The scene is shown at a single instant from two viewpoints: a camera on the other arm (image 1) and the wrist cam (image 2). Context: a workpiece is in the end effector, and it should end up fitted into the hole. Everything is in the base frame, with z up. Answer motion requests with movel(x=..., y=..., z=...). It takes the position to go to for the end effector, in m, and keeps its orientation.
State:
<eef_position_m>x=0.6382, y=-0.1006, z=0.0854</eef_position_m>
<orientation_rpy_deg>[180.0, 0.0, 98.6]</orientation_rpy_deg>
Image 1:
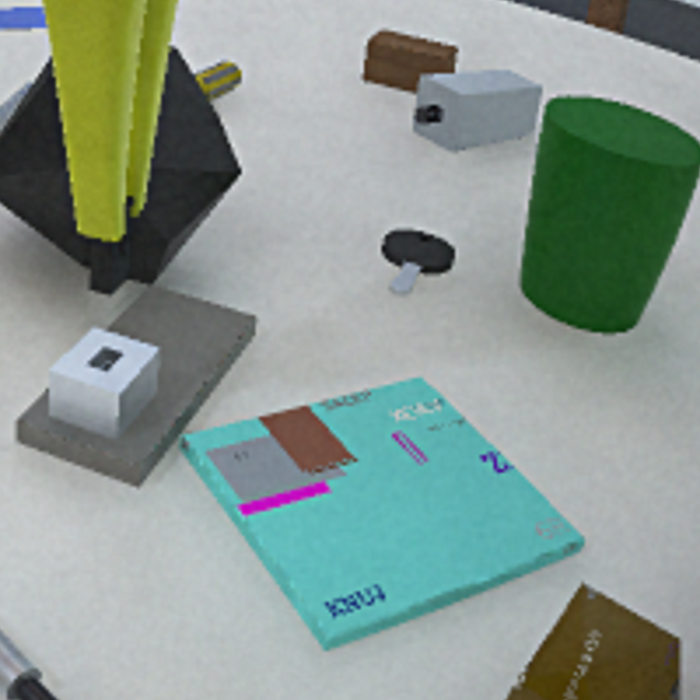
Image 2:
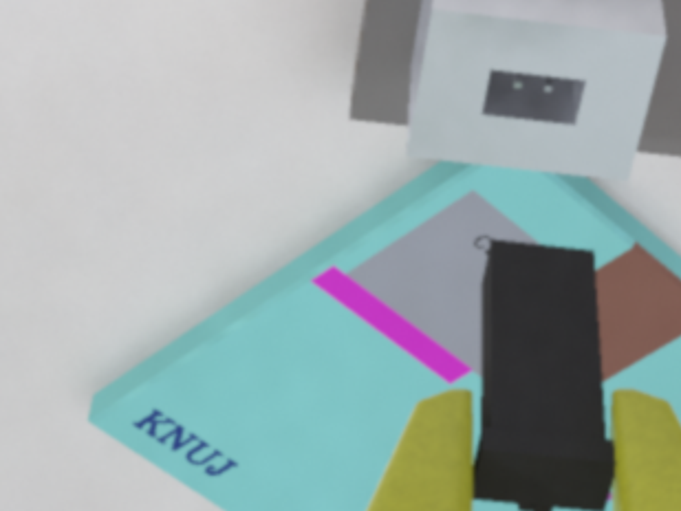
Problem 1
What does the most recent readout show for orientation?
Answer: [180.0, 0.0, 98.6]

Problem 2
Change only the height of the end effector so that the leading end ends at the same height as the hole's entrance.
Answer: movel(x=0.6382, y=-0.1006, z=0.0643)
